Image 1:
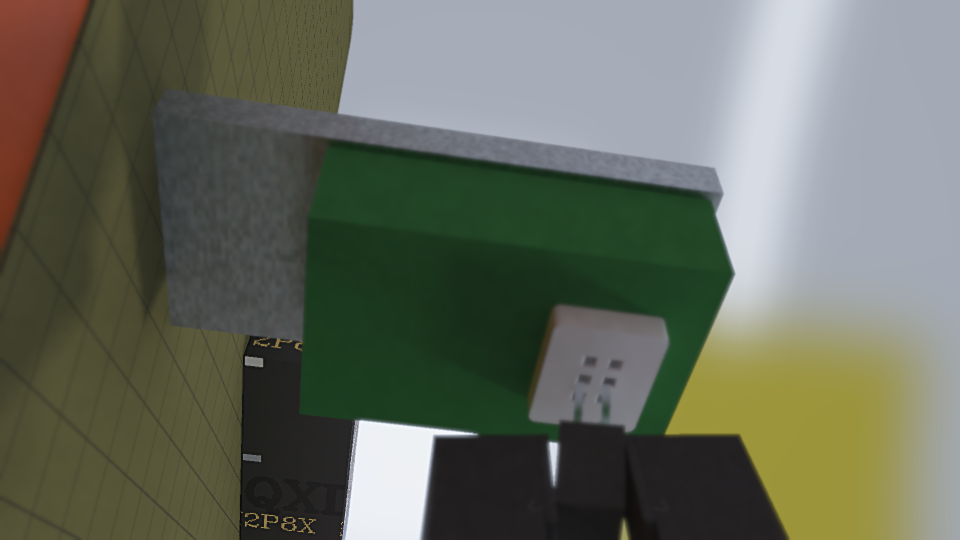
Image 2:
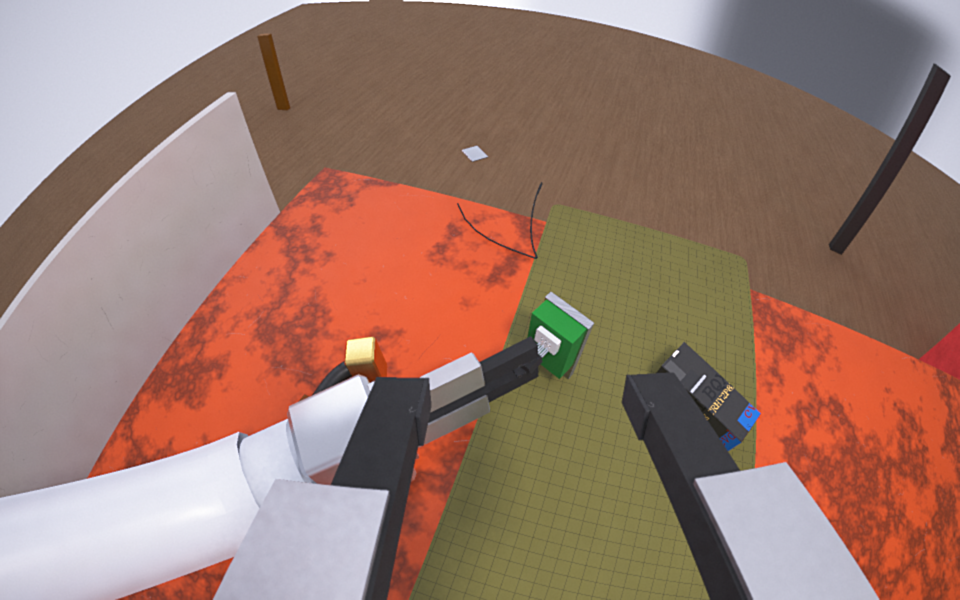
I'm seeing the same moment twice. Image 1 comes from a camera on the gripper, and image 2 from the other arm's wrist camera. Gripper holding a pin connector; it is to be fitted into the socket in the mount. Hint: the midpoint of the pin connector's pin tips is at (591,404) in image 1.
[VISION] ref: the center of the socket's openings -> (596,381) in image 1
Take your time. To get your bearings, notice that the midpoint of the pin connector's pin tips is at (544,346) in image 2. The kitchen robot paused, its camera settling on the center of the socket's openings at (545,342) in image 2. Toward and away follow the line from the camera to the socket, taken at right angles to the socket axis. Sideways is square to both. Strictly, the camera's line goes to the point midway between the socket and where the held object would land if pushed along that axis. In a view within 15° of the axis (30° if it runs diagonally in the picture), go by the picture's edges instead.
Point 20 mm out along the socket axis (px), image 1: (610,503)
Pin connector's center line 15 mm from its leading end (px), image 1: (587,493)
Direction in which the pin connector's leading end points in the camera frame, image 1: [0.13, -0.60, 0.79]
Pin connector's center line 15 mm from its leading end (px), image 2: (529,361)
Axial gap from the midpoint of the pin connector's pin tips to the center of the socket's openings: 3 mm
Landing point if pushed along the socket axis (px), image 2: (546,343)
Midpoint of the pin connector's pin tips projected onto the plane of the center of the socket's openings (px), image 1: (589,386)
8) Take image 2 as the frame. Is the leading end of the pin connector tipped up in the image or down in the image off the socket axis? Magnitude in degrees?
1 degree up
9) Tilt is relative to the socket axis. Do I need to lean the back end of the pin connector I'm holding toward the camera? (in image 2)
Yes.
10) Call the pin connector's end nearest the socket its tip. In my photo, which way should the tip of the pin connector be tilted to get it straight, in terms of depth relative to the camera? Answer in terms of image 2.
Away from the camera
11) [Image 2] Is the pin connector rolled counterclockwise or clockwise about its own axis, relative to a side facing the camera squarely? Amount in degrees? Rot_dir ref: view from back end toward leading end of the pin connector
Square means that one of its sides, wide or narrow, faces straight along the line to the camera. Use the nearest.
Can't tell exactly from this view: probably between 11 degrees clockwise and 31 degrees counterclockwise. I'd look again from closer, or from another side.
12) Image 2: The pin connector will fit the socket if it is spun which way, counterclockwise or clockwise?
clockwise
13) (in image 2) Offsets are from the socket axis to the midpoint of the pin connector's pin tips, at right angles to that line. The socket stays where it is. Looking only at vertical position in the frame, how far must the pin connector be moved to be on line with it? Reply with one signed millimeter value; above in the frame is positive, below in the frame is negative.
+1 mm
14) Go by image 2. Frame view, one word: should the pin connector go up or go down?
up
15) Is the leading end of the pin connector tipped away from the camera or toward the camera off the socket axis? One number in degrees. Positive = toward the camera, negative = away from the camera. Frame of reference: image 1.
-3
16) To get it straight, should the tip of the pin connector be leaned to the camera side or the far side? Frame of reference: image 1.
Lean it 3° to the camera side.
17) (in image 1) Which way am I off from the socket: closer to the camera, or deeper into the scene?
Deeper into the scene.
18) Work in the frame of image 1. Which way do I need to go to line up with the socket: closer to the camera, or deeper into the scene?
Closer to the camera.
